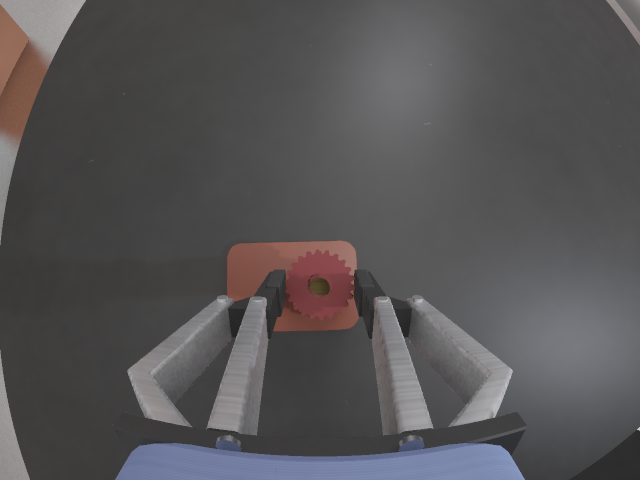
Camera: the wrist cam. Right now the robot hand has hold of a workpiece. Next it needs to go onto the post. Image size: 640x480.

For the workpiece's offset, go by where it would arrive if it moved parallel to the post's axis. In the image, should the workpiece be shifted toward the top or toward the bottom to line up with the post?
Toward the bottom

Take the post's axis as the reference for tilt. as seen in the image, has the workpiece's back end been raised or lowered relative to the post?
it's been lowered.

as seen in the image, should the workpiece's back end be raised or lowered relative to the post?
it should be raised.
